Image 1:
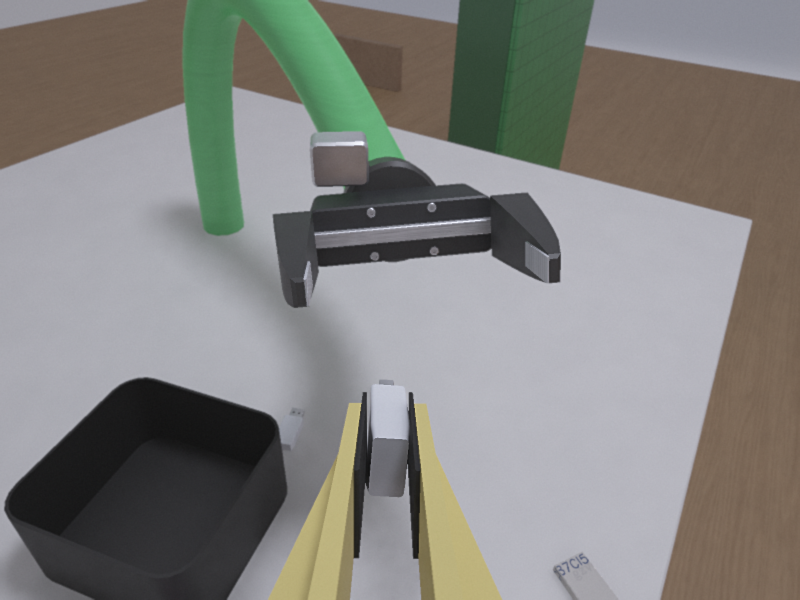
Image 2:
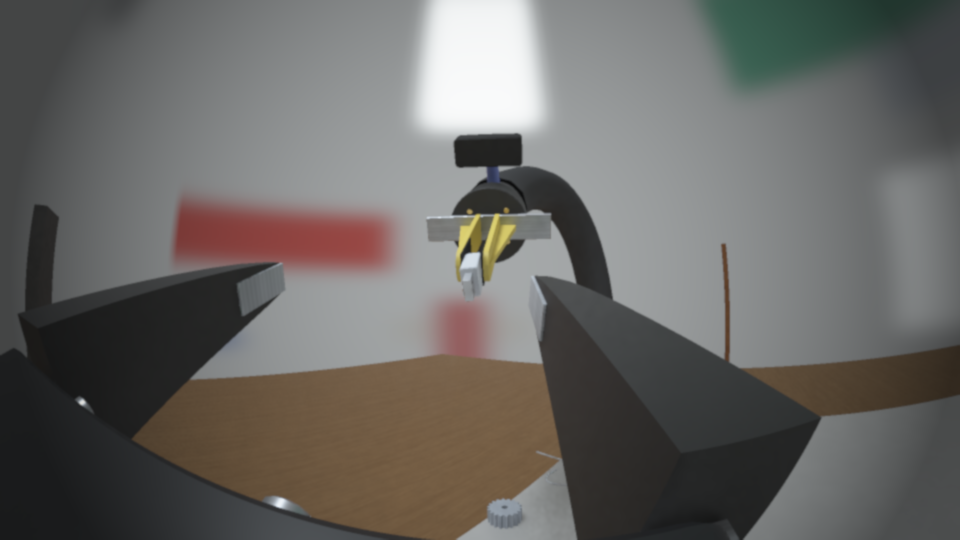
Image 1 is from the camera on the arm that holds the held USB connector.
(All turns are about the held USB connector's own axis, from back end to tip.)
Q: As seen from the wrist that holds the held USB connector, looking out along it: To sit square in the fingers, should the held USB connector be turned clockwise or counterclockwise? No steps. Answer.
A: Counterclockwise

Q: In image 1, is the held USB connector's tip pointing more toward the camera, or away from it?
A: Away

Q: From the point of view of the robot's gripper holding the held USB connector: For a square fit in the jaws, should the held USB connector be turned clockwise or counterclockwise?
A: Counterclockwise
